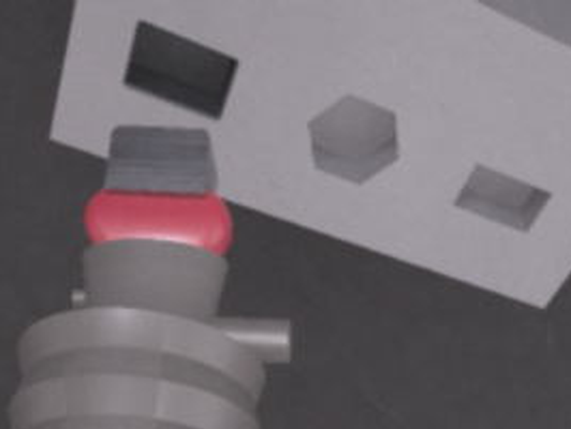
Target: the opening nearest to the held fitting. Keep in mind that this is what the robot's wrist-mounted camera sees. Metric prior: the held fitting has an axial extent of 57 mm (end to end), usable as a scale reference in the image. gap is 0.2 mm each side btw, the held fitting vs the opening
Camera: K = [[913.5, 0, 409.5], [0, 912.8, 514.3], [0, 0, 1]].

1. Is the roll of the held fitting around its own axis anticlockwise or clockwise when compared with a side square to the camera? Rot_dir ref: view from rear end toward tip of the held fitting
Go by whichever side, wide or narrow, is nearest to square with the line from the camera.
Anticlockwise
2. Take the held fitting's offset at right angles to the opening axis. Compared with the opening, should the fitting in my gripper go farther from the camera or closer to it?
It should go closer to the camera.
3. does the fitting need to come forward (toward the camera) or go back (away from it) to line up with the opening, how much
forward, 3.9 mm
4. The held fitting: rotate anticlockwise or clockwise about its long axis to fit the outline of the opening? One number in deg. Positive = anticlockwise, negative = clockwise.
-23
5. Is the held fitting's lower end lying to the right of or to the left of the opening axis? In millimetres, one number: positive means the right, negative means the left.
-0.5
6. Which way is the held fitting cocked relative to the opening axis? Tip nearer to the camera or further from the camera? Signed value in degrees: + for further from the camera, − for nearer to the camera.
-19
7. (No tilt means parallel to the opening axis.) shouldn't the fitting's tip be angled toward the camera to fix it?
no
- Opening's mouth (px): (180, 73)
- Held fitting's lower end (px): (167, 147)
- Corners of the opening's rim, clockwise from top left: (140, 22), (236, 61), (217, 119), (125, 84)
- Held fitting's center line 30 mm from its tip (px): (143, 392)
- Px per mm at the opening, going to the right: 9.3
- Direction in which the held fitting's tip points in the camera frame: [0.00, -0.95, 0.32]
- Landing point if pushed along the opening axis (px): (172, 103)
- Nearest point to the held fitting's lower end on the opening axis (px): (176, 116)
